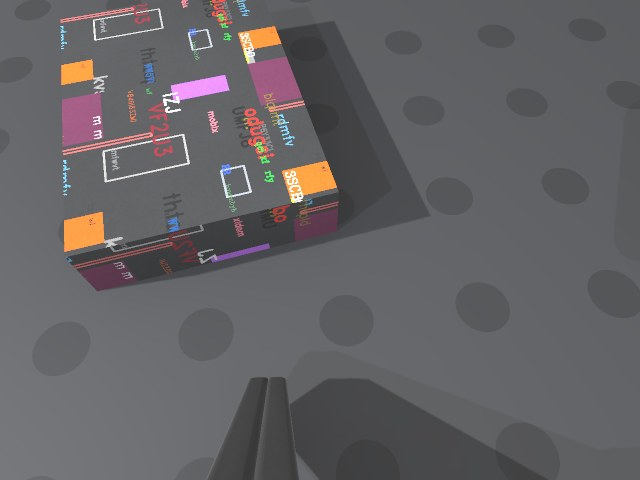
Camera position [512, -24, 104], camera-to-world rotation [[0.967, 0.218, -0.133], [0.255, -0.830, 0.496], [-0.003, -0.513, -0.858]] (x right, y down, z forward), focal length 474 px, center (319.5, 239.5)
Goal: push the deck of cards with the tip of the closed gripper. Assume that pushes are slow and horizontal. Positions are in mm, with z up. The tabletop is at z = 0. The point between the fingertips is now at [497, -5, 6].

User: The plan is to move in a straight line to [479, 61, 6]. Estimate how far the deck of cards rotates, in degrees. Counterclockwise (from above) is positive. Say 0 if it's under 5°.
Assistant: 23

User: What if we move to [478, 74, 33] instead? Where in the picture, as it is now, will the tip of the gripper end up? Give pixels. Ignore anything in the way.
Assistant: [287, 22]

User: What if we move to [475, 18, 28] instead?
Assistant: [189, 221]

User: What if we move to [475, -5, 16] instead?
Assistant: [155, 354]
